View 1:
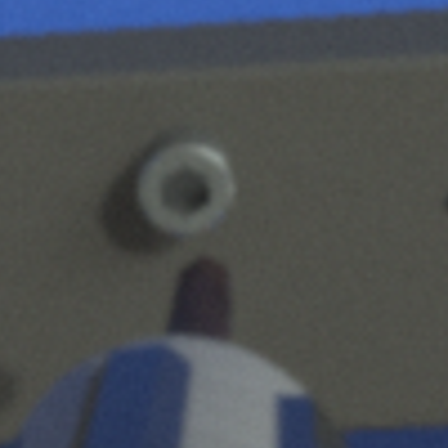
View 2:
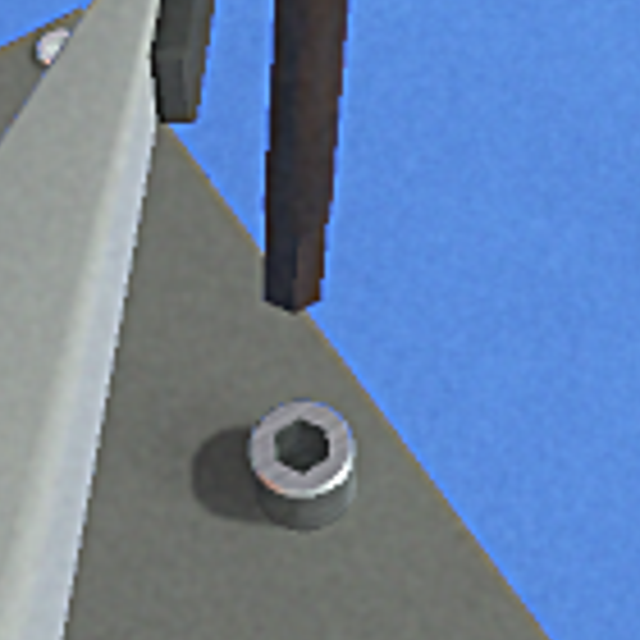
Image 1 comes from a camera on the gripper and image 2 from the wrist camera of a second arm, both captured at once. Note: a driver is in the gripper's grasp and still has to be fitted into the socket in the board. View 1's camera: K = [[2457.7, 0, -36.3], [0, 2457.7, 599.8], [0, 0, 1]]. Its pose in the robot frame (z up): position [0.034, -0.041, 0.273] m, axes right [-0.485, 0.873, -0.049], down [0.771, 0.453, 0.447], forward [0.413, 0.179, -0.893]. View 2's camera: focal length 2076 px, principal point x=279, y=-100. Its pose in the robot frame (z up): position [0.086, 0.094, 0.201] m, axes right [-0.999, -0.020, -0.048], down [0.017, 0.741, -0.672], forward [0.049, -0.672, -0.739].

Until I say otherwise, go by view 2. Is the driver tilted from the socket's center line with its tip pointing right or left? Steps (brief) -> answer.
Tip at x=291, y=290
30 mm back along its center line: x=310, y=21
If it were straight, that would be at x=273, y=61
The difference has a component of 40.5 px right
At about 14.21 px/mm, that's 40.5 / 14.21 = 2.9 mm
Its rear end leans asin(2.9 / 30) = 6° that way, so its tip points left
Answer: left

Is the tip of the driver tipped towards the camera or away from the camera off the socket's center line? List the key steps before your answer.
Tip at x=291, y=290
30 mm back along its center line: x=310, y=21
If it were straight, that would be at x=273, y=61
The difference has a component of 39.8 px away from the camera
At about 11.16 px/mm, that's 39.8 / 11.16 = 3.6 mm
Its rear end leans asin(3.6 / 30) = 7° that way, so its tip points towards the camera
Answer: towards

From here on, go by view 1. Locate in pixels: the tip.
x=204, y=282

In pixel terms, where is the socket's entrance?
x=185, y=191

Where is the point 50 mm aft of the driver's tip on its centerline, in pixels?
x=186, y=417

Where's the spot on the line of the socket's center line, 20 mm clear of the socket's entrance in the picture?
x=192, y=254

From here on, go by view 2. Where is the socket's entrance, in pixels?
x=301, y=445

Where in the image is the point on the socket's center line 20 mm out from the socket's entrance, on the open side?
x=291, y=331

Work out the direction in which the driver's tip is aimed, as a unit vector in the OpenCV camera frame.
[-0.04, 0.76, 0.65]

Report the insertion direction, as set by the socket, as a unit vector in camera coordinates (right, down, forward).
[0.05, 0.67, 0.74]

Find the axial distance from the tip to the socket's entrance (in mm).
27.7 mm

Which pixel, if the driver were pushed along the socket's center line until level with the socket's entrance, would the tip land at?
x=305, y=453

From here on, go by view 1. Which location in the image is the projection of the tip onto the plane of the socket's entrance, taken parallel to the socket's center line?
x=194, y=192

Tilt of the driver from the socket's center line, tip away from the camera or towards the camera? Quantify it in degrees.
away, 8°

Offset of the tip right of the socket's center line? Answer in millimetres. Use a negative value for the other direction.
0.9

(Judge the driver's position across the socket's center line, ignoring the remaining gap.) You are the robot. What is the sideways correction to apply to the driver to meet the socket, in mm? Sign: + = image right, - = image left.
-0.9 mm
